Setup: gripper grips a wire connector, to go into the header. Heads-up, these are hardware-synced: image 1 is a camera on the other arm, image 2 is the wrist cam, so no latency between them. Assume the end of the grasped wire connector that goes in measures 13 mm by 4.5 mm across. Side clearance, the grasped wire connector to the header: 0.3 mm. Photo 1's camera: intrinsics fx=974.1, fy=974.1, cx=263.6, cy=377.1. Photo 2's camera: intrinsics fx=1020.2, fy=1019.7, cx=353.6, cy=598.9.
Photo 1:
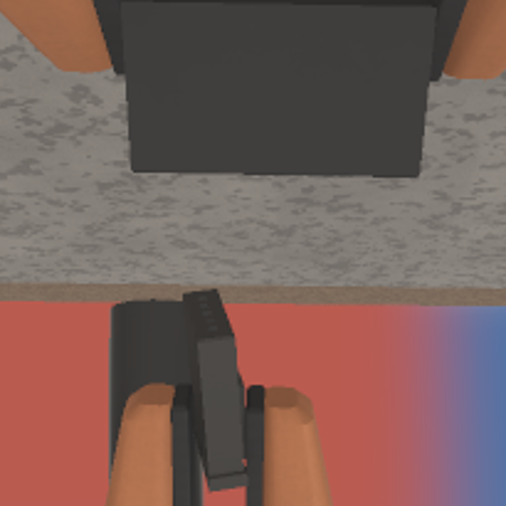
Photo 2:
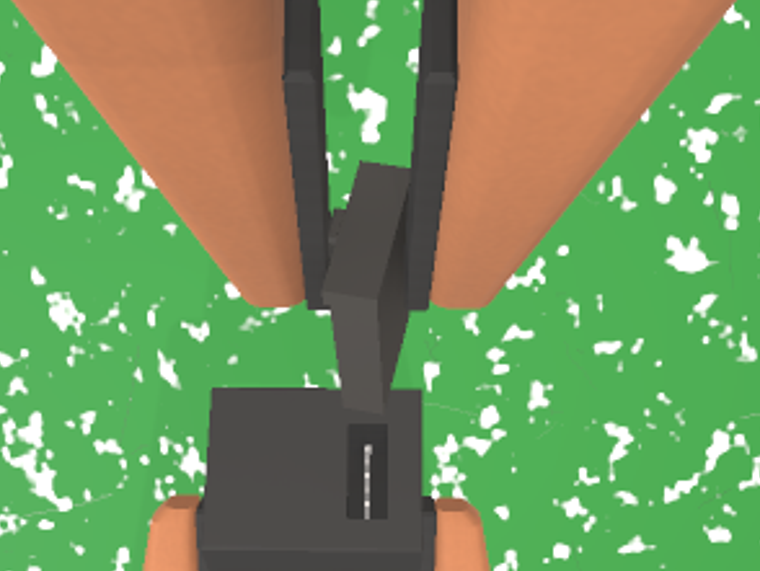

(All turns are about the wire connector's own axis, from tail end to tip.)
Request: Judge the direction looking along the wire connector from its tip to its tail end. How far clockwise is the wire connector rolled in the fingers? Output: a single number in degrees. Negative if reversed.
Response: -13
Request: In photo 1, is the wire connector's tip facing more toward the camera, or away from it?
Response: Toward
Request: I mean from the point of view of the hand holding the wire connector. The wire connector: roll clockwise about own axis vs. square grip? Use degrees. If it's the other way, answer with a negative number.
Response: 13
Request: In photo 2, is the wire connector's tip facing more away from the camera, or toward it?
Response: Away
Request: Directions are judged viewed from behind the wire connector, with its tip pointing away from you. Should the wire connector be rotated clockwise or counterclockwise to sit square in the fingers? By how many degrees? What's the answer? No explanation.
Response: Counterclockwise, 13°
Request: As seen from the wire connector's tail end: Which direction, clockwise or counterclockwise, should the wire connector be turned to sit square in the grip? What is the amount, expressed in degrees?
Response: Counterclockwise, 13°
